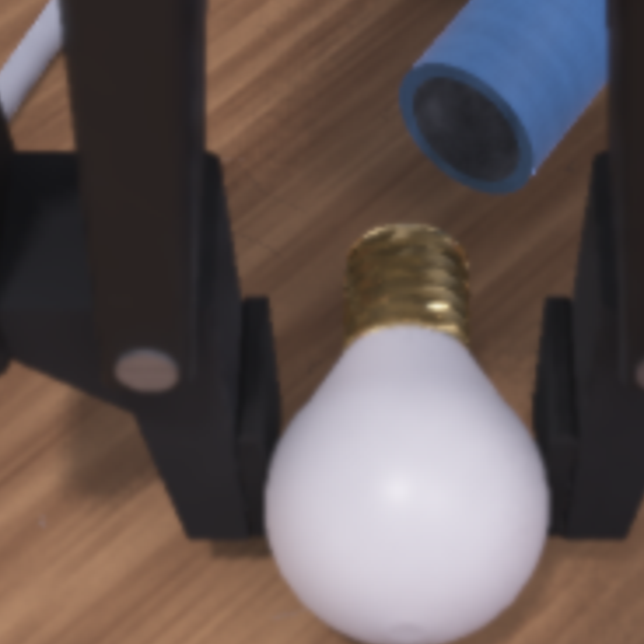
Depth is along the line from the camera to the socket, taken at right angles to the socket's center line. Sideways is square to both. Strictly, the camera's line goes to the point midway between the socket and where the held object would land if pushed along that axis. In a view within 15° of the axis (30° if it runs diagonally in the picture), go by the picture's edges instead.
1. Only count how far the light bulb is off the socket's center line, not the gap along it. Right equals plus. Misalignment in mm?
3.6 mm
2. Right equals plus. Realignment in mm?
-3.6 mm
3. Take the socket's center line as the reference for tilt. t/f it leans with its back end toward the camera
true
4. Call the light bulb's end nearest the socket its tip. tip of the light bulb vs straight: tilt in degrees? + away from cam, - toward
+15°
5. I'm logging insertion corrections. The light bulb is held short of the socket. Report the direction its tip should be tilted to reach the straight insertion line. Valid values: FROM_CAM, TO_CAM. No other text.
TO_CAM
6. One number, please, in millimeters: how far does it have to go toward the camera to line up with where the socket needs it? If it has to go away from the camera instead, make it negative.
-1.9 mm
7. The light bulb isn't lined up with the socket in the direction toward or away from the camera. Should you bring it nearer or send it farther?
Farther
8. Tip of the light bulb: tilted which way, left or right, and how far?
30° to the left
